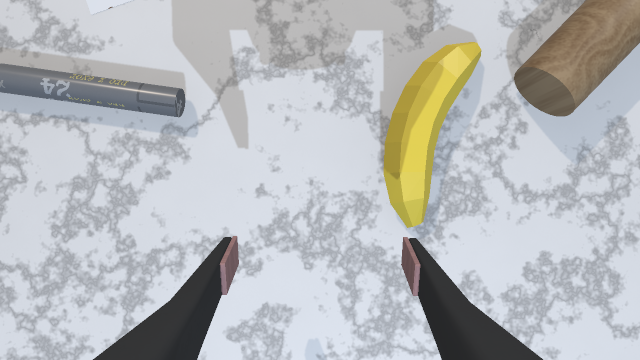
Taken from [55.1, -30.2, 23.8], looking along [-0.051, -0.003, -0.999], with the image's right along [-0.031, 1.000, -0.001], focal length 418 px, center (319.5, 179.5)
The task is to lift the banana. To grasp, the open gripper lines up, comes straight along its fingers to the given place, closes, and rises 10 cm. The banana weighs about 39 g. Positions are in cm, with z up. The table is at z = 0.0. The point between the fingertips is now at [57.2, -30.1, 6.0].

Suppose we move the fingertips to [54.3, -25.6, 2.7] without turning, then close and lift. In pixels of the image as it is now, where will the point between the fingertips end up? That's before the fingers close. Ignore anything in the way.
[412, 187]

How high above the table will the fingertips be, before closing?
2.7 cm

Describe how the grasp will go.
The fingers miss it, and close on air.
